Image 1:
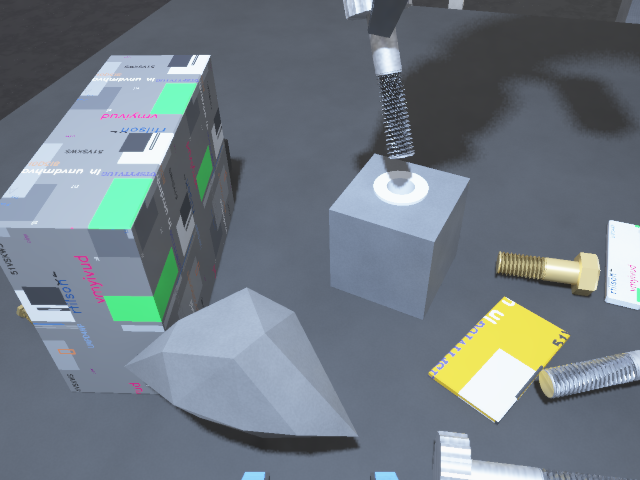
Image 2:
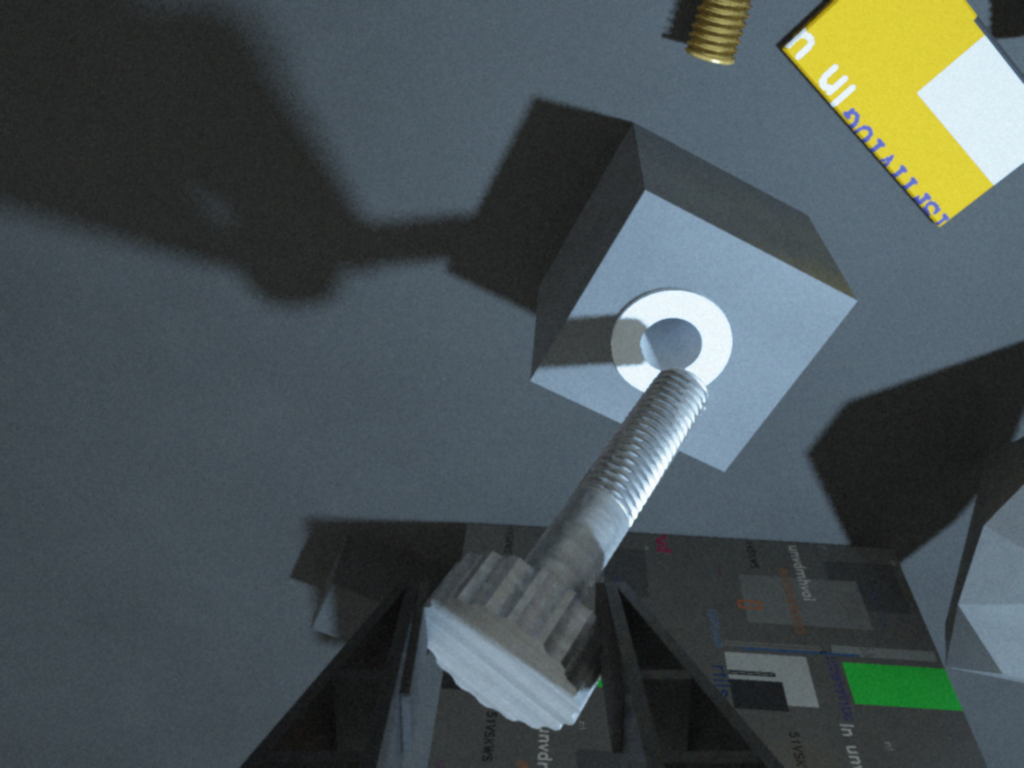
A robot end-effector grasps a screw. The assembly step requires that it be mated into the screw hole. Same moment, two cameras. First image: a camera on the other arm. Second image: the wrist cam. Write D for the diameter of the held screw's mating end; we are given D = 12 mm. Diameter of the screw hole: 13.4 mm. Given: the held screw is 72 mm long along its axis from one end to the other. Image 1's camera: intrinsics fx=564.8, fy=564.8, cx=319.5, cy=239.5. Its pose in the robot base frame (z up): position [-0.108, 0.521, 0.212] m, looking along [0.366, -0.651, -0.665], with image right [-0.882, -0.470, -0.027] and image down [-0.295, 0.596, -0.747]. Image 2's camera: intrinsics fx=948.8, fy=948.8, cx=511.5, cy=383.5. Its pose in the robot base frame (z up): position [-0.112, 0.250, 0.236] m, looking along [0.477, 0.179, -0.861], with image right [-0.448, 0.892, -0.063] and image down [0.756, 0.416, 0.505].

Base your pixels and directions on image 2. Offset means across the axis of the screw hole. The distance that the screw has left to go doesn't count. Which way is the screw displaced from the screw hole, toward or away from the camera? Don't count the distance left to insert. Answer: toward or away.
away
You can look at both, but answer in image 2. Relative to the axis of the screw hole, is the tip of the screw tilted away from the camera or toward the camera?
toward
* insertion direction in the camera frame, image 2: [0.06, -0.51, 0.86]
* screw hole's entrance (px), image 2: [671, 345]
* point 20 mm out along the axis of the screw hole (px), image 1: [403, 150]
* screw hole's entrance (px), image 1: [400, 186]
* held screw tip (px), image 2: [681, 389]
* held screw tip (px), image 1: [401, 156]
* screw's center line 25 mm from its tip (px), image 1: [393, 100]
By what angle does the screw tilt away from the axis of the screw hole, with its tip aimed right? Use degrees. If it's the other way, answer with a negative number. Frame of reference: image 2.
29
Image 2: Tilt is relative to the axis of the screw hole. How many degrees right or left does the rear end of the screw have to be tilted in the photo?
29° right.
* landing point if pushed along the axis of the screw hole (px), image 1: [399, 187]
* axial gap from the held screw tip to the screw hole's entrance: 17 mm
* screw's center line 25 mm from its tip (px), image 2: [628, 468]
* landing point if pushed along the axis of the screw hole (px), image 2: [674, 348]
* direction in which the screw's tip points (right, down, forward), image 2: [0.51, -0.58, 0.64]
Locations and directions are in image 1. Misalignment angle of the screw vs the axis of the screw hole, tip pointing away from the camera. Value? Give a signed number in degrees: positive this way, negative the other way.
-26
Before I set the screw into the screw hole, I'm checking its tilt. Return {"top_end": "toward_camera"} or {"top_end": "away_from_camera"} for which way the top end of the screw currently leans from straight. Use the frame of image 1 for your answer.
{"top_end": "away_from_camera"}
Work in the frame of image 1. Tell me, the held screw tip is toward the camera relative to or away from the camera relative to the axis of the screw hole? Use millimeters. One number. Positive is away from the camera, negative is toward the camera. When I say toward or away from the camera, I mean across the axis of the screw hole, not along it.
-1
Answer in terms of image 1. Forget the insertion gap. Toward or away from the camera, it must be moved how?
Away from the camera
